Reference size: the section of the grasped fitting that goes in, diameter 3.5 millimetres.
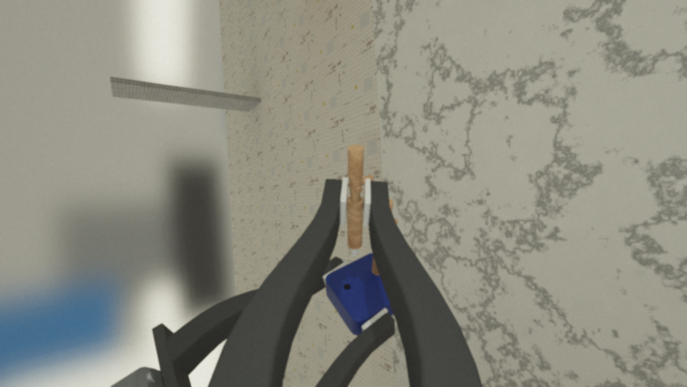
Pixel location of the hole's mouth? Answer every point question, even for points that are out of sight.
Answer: (347, 286)

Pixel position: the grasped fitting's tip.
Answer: (354, 255)

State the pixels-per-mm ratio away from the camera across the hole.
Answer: 1.5

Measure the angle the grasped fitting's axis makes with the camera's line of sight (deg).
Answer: 43 degrees

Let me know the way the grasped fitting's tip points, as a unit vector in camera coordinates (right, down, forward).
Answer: [0.01, 0.81, 0.58]

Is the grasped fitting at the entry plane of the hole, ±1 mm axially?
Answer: No

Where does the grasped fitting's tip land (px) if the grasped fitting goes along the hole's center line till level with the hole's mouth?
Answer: (352, 287)

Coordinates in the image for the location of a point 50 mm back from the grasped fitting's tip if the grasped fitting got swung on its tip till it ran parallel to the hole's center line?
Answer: (359, 172)

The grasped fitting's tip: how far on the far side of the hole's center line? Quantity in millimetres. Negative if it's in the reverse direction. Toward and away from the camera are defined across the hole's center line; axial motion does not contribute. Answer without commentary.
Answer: -0.2

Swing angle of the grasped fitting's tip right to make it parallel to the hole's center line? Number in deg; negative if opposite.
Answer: -2

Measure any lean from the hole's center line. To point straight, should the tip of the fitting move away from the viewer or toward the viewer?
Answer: away

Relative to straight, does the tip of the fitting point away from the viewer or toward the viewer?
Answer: toward
